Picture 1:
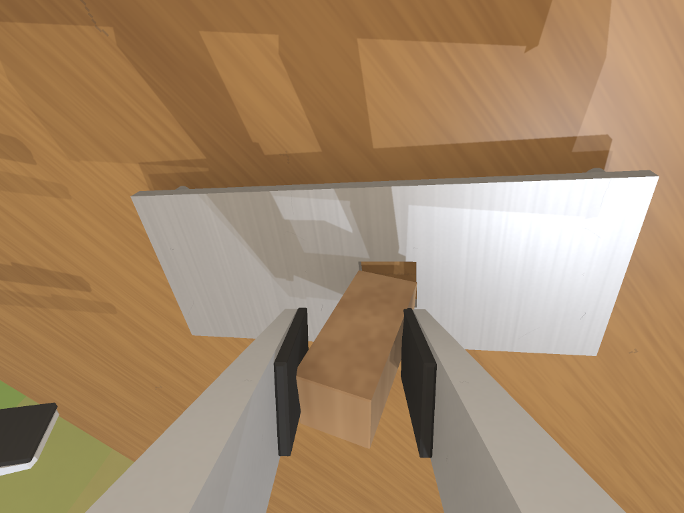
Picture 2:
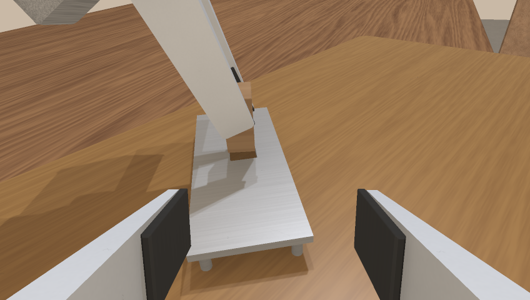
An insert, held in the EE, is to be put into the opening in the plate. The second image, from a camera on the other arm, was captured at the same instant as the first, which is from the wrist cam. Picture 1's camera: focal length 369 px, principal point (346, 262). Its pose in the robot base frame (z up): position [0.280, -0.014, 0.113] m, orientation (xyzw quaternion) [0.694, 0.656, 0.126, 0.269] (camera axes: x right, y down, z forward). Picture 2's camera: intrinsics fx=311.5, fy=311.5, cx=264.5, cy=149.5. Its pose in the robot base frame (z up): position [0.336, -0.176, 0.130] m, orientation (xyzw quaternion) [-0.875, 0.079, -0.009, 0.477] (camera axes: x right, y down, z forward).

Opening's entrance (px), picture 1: (388, 285)
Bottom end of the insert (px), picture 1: (386, 298)
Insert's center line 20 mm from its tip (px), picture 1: (359, 354)
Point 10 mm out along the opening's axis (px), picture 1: (384, 308)
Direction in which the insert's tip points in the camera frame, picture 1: [0.37, -0.53, 0.76]
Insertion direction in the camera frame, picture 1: [0.18, -0.54, 0.82]
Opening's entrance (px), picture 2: (242, 151)
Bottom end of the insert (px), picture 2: (241, 143)
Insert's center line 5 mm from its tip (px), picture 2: (240, 136)
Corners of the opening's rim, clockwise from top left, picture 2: (228, 146), (254, 143), (257, 157), (230, 161)
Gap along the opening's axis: 6.1 mm
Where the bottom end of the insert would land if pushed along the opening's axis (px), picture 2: (242, 151)
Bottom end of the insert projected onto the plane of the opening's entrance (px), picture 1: (388, 285)

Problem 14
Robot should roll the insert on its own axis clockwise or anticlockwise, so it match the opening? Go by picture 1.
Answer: anticlockwise

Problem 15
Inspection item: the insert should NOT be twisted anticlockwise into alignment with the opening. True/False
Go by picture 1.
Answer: False

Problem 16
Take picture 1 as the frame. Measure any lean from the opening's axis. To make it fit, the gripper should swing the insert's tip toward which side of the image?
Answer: Left

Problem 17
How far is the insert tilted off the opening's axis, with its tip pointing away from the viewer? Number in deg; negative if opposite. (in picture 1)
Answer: -2
